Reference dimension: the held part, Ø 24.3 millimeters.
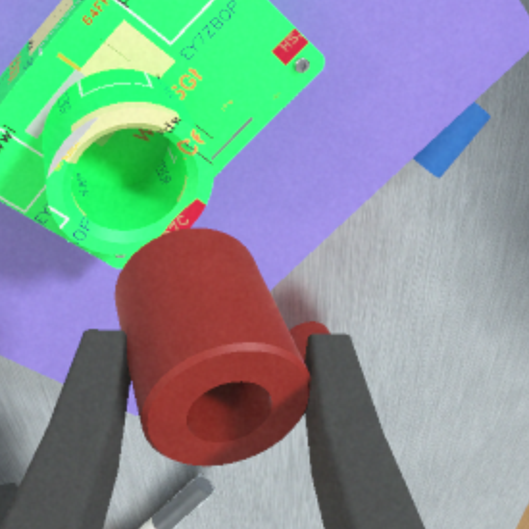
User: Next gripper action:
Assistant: Shift the held part 4 mm left. Then push it straight in.
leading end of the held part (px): [187, 290]
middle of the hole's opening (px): [131, 185]
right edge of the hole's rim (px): [187, 167]
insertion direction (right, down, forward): [-0.27, -0.67, 0.69]
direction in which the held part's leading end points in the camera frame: [-0.26, -0.66, 0.70]
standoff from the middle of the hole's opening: 38 mm
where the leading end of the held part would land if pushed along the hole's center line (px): [148, 180]
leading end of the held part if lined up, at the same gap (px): [165, 297]
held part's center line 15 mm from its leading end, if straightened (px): [209, 350]
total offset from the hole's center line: 4 mm
